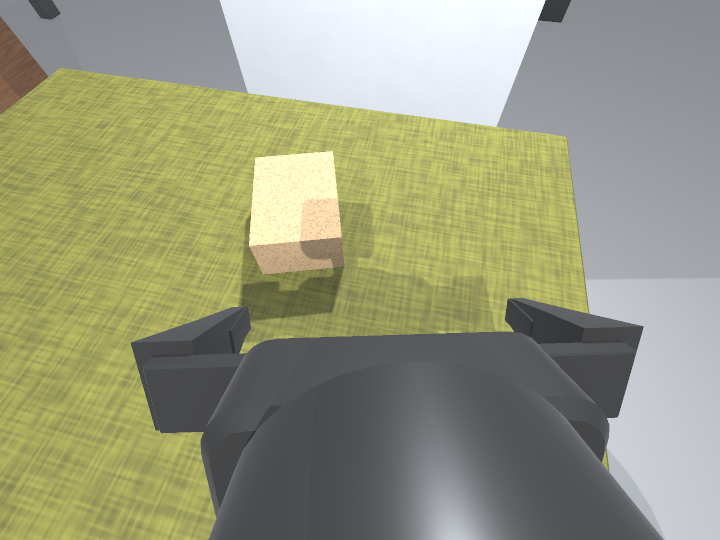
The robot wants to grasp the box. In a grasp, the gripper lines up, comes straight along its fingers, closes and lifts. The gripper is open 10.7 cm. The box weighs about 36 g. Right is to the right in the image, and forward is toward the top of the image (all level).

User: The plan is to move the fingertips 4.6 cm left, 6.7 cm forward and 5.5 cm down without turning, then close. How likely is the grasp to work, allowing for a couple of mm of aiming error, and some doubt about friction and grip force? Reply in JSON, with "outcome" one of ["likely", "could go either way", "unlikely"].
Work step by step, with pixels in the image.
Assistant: Open fingertips: (221, 255) and (382, 251)
Their height above the table: 1.1 cm
Way in: clear.
The fingers overlap it by 1.6 cm from their tips.
Width at the pads: 5.5 cm
Once gripped, the pads press on it head-on.
Weight: about 36 g
Center of mass: (299, 211)
The pads can hold that.
Answer: {"outcome": "likely"}

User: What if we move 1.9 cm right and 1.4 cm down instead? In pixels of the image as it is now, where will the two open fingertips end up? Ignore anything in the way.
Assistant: (301, 329) and (536, 322)

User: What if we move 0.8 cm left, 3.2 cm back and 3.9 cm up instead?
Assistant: (155, 370) and (555, 357)

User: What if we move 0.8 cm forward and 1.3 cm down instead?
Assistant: (261, 312) and (491, 305)

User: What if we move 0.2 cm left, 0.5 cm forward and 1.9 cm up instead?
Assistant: (232, 283) and (517, 274)

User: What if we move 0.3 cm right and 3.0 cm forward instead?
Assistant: (267, 257) and (498, 250)

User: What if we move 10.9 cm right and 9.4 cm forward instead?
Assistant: (472, 160) and (663, 155)

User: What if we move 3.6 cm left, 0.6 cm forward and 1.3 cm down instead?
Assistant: (182, 316) and (415, 309)

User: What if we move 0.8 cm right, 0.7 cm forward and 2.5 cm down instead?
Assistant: (282, 324) and (499, 317)
